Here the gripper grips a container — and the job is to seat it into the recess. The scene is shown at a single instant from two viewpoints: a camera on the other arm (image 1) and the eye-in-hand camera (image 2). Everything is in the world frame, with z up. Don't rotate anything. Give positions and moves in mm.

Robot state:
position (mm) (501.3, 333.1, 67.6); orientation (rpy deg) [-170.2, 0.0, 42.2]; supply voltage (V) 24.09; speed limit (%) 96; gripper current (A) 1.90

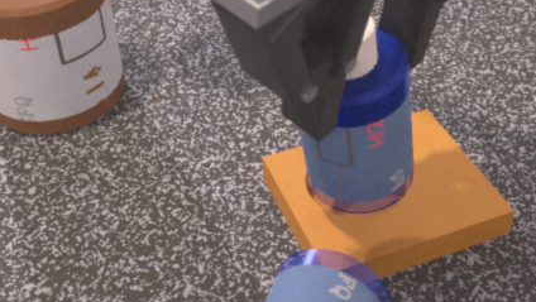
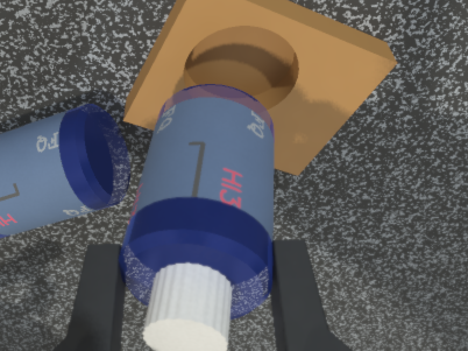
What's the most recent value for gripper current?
1.90 A
